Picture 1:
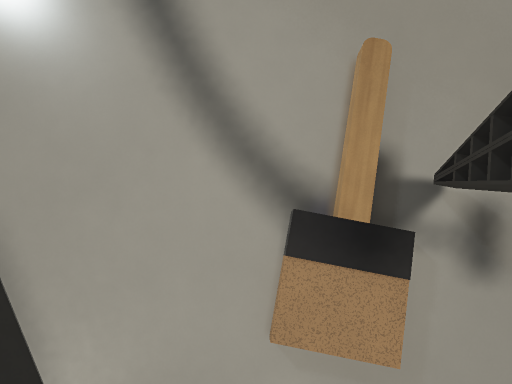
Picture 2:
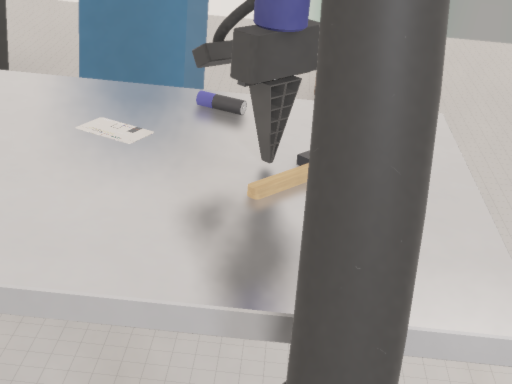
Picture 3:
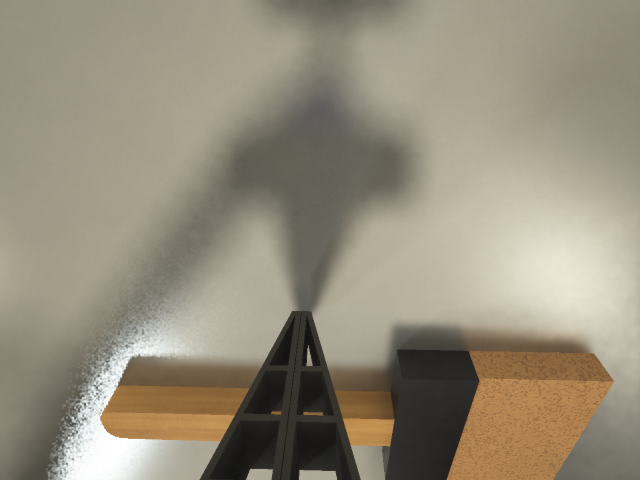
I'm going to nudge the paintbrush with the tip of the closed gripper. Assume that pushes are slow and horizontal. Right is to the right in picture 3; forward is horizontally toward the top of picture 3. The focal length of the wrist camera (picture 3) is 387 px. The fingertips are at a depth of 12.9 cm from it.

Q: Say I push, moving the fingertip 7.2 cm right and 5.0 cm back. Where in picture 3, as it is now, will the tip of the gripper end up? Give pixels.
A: (485, 421)

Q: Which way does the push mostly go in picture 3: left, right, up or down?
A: right

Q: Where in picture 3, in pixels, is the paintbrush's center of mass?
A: (400, 419)

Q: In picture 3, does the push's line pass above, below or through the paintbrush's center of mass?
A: Above it

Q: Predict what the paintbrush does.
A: It slides, and turns clockwise by about 20° (seen from above).
